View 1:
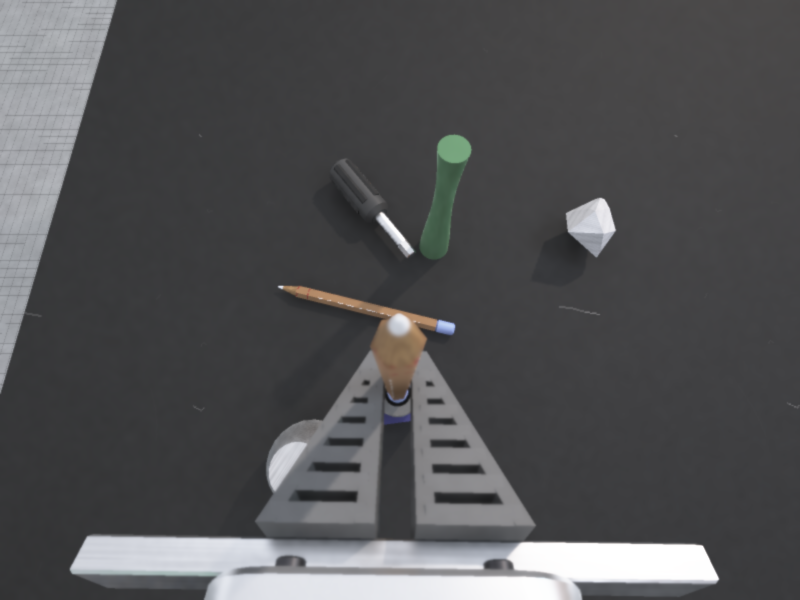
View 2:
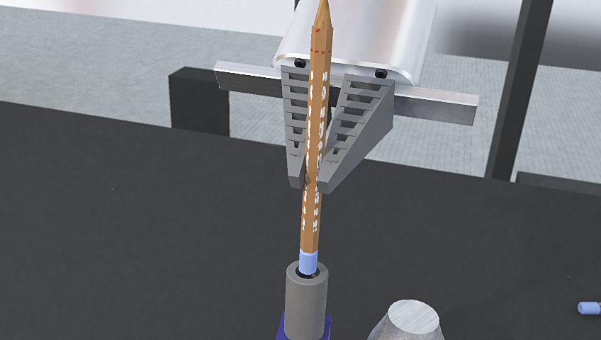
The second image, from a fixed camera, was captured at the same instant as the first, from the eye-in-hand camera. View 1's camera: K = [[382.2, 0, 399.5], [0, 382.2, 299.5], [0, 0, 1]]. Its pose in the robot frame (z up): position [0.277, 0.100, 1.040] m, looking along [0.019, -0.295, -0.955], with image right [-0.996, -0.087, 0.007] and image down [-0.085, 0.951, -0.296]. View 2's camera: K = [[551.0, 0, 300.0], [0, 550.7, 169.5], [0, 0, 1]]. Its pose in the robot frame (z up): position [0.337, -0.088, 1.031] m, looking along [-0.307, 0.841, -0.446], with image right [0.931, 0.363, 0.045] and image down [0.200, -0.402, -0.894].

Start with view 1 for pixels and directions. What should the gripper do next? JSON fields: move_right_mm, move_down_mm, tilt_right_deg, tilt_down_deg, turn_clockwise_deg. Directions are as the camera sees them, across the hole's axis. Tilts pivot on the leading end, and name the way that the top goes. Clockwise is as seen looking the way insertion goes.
{"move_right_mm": 0.0, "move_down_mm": 0.1, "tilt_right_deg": 0, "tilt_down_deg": 0, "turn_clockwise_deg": 0}
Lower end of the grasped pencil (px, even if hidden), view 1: [397, 392]
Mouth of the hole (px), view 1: [397, 392]
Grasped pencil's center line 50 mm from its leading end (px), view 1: [397, 380]
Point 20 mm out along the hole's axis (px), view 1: [397, 388]
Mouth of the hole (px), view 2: [307, 271]
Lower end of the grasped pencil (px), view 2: [307, 271]
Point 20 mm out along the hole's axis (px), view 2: [310, 231]
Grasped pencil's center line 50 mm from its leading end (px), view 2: [314, 164]
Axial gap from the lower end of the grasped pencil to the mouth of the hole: 0.2 mm
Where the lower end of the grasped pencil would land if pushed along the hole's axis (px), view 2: [307, 271]
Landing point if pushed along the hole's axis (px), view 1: [397, 392]
